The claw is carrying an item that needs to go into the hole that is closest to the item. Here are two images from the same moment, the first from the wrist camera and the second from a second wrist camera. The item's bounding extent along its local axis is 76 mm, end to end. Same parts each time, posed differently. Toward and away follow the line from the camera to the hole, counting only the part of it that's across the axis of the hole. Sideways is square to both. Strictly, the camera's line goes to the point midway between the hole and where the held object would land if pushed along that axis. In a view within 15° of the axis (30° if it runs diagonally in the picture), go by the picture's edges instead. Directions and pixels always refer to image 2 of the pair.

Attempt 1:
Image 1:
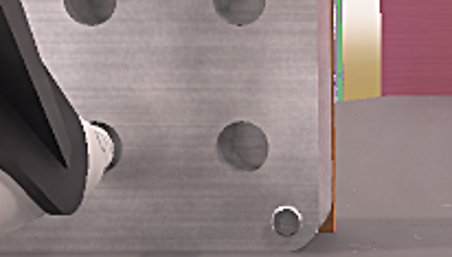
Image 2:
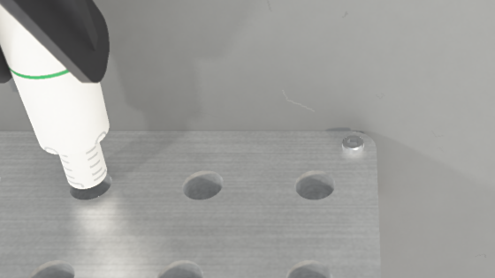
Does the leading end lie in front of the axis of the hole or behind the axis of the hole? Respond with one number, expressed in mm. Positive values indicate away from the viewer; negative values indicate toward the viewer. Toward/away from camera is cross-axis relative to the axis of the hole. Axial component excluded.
0
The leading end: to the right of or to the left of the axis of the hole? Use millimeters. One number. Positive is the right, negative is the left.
0
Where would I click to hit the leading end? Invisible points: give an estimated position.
(87, 175)
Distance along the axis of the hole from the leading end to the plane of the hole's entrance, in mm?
3 mm

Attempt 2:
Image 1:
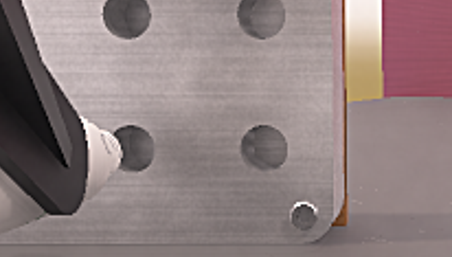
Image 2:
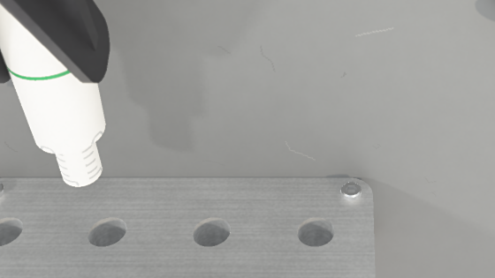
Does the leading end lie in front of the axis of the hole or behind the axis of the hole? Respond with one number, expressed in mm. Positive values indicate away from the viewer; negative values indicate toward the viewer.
-1
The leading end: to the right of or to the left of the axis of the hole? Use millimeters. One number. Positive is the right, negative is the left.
-1
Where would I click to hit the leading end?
(82, 173)
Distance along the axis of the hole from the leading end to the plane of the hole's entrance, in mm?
21 mm
